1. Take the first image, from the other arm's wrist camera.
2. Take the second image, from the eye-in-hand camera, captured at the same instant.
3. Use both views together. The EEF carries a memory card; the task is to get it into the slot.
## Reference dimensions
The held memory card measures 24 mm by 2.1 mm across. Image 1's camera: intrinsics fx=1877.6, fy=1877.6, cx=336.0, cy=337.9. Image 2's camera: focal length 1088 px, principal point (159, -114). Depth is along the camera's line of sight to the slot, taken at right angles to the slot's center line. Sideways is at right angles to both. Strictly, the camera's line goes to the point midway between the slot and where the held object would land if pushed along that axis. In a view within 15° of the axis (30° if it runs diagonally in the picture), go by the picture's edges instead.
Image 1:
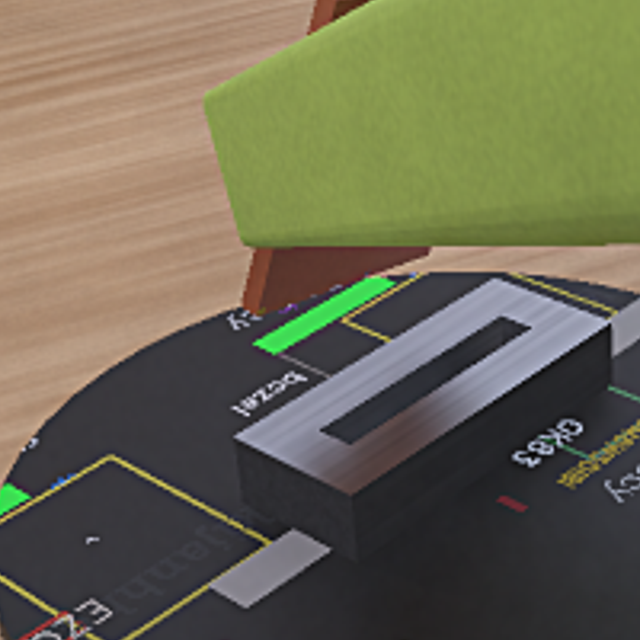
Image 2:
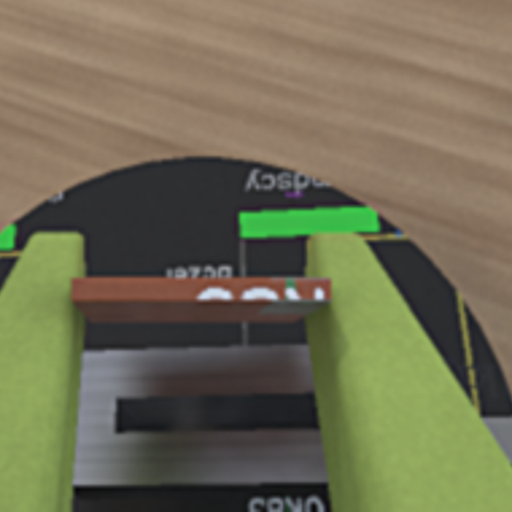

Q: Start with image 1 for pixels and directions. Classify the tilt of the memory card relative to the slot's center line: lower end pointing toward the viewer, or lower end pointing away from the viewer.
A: Away
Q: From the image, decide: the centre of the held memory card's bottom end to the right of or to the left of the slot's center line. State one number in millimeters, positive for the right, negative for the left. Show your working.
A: Lower end at (338, 281), slot at (429, 377)
Gap along the axis ≈ 8.5 mm
Pushed straight in, it lands at (345, 357)
Its miss has a component of 81.9 px to the left
Scale that way ≈ 10.4 px/mm
Offset = 81.9 / 10.4 = 7.9 mm
=> -7.9
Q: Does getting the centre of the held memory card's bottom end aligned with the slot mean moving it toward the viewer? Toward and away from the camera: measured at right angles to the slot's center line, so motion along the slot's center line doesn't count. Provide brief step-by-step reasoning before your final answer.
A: Image 1: lower end at (338, 281), slot at (429, 377)
Image 2: lower end at (192, 312), slot at (221, 412)
Let g be the gap along the axis, d the offset away from image 1's camera, and s the offset to the right in image 1
s ≈ -7.9 mm
In image 1 it looks 9.7 mm out along the axis: 0.85 g + 0.53 d + 0.01 s = 9.7
In image 2 it looks 2.0 mm across the axis (right is positive): 0.95 d + 0.32 s = 2.0
Solving: g = 8.5 mm, d = 4.8 mm
=> Yes
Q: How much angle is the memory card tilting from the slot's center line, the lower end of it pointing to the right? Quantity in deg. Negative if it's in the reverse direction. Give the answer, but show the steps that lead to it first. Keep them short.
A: Lower end at (338, 281)
10 mm back along its center line: (363, 191)
If it were straight, that would be at (329, 186)
The difference has a component of 33.3 px to the right
At about 10.84 px/mm, that's 33.3 / 10.84 = 3.1 mm
Its top leans asin(3.1 / 10) = 18° that way, so its lower end points to the left
=> -18
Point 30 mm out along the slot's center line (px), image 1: (409, 84)
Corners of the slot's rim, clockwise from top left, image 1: (318, 430), (501, 315), (532, 327), (349, 445)
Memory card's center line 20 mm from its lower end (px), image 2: (197, 299)
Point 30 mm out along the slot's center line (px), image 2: (181, 329)
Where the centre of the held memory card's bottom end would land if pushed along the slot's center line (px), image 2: (202, 336)
